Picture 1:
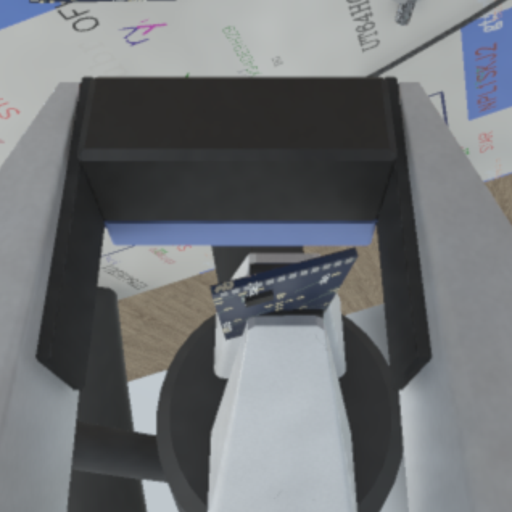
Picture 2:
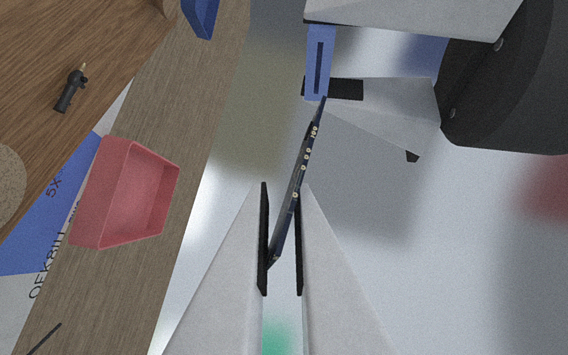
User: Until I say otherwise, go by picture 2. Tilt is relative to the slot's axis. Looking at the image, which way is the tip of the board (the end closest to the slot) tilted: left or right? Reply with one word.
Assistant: right

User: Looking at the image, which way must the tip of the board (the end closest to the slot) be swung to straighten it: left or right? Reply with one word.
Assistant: left

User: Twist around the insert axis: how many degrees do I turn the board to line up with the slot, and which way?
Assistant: 15°, counterclockwise

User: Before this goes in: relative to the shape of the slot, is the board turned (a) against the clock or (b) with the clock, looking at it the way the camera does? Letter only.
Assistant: b

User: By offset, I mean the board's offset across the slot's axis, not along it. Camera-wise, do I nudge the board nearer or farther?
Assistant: nearer

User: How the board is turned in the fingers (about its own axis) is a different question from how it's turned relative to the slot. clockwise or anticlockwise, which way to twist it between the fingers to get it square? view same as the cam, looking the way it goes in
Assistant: anticlockwise

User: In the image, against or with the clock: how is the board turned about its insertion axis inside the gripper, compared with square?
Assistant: with the clock

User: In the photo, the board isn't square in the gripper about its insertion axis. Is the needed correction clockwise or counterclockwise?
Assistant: Counterclockwise
